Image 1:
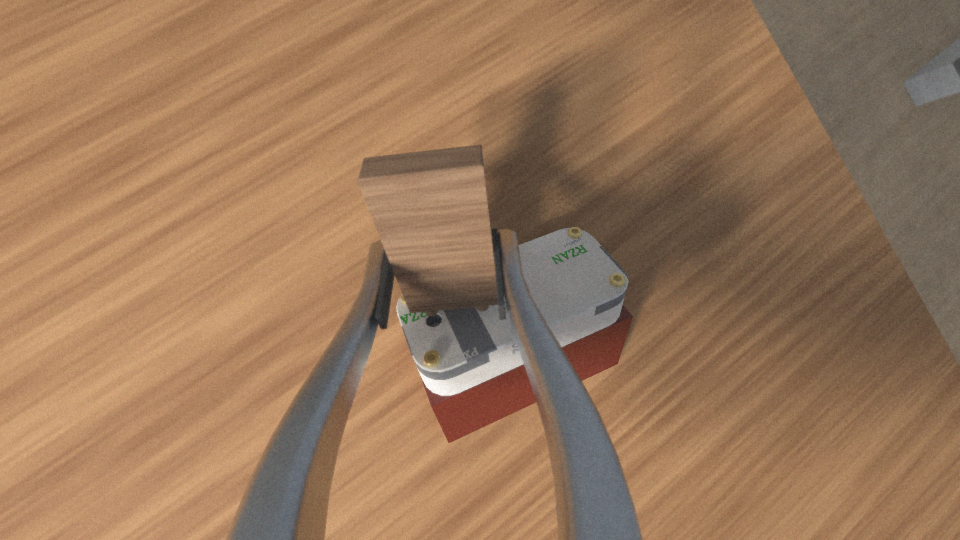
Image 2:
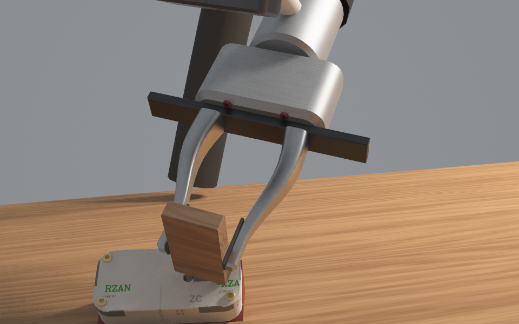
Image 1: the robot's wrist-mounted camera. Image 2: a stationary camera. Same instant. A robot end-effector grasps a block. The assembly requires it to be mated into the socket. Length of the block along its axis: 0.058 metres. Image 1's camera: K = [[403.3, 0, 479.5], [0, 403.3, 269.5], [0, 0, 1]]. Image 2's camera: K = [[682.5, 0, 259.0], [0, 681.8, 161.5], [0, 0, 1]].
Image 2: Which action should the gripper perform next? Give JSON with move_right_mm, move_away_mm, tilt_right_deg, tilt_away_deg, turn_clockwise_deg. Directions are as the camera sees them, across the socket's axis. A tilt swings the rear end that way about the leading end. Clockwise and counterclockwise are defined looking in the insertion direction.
{"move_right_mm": 0.1, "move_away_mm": 0.3, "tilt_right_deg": 0, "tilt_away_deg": 0, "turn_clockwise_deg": -21}
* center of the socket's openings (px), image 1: (457, 310)
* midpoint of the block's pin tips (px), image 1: (457, 309)
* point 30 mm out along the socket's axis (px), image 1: (442, 247)
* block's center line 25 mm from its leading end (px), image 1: (444, 258)
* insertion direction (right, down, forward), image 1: [0.10, 0.66, 0.75]
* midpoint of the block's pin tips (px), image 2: (204, 277)
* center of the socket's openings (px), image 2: (204, 276)
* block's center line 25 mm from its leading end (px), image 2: (199, 252)
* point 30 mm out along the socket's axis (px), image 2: (198, 246)
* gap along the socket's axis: 0.2 mm
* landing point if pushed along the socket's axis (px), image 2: (204, 277)
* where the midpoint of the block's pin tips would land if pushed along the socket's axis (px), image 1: (457, 309)
